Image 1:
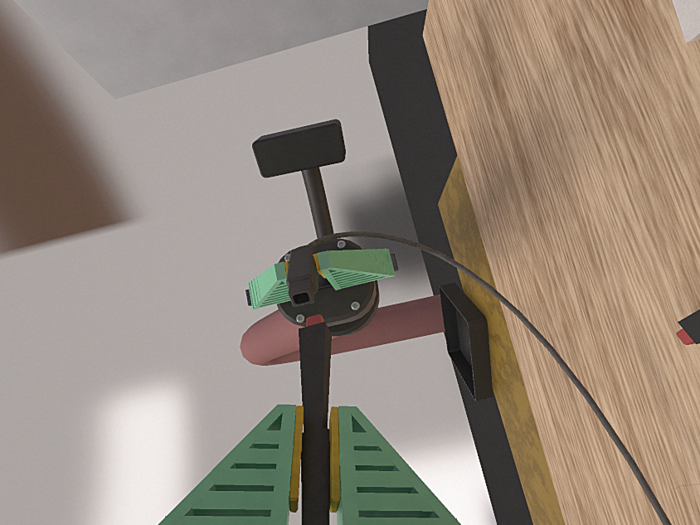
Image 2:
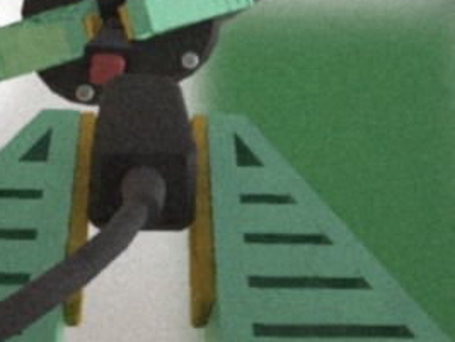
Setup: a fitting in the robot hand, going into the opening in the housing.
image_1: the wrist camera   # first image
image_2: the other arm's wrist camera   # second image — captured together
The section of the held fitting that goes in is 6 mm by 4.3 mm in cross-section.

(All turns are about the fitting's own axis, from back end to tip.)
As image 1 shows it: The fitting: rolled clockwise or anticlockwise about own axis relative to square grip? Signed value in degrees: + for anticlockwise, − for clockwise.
22
